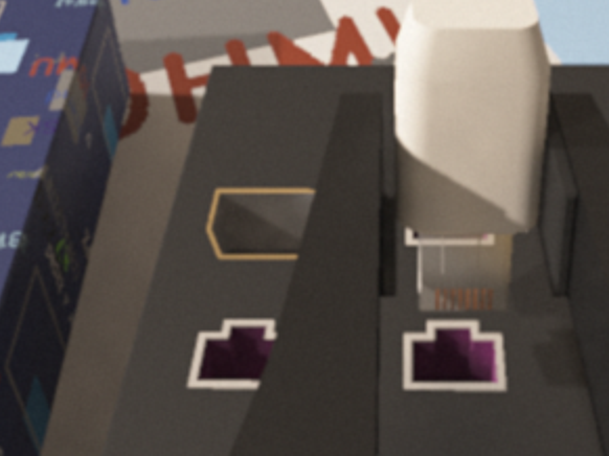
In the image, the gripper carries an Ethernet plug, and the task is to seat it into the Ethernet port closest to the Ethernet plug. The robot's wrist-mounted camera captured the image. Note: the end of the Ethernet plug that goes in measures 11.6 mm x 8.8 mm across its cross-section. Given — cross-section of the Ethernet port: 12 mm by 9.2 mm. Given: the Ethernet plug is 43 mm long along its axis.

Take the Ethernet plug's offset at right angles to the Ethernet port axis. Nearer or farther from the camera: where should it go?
nearer
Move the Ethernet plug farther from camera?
No
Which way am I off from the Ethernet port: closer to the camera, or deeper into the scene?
Deeper into the scene.
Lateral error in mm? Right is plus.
0.9 mm
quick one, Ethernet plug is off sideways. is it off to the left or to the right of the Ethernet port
to the right
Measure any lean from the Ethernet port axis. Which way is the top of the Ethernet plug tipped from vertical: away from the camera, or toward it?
away
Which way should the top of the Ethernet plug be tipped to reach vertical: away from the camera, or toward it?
toward
